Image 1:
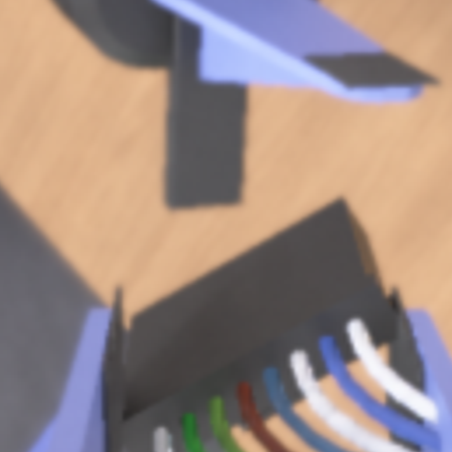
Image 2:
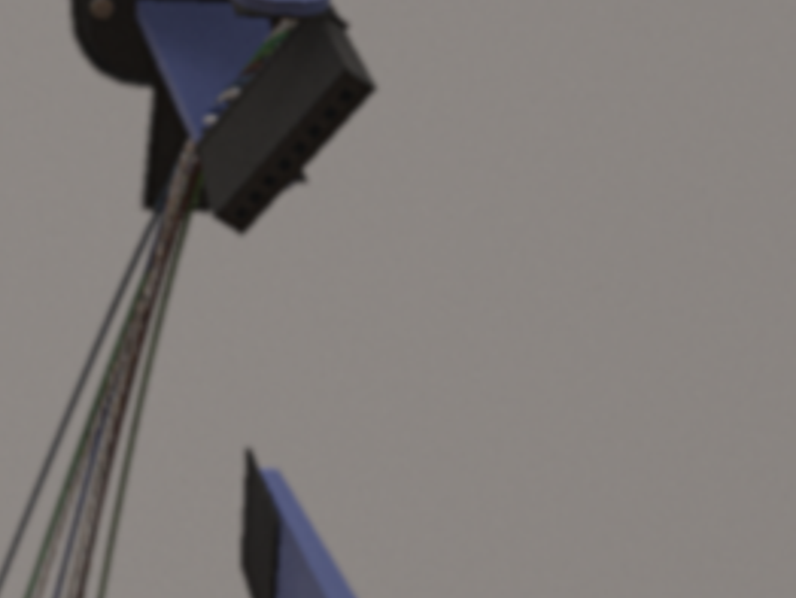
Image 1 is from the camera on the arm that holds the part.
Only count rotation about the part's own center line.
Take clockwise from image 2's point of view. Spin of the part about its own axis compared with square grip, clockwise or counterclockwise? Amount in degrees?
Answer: clockwise, 32°
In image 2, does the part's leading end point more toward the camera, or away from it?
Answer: toward
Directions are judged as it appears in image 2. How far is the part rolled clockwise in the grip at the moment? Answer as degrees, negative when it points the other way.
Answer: 32
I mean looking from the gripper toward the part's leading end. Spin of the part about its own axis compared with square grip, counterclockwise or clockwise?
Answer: counterclockwise
